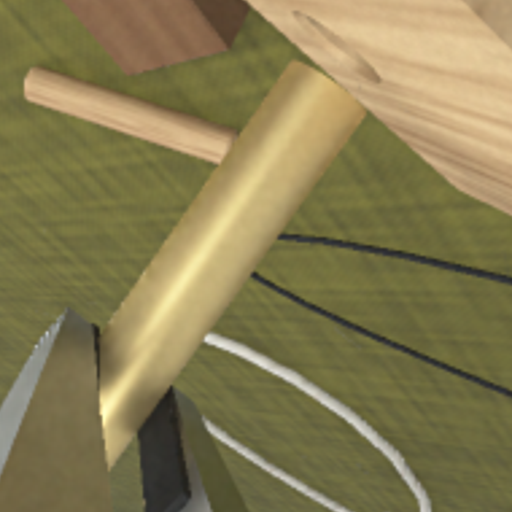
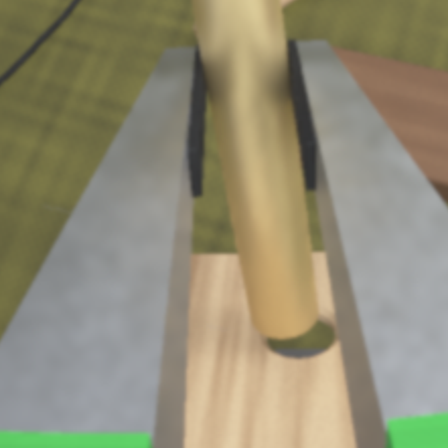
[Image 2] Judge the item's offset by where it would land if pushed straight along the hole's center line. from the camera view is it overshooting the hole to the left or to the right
to the left

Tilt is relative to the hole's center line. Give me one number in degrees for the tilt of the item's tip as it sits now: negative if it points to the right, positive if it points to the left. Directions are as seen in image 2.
-3°

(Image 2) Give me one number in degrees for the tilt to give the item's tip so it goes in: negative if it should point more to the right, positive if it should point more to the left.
+3°

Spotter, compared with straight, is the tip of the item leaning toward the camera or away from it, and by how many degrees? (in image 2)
Away from the camera, 3°
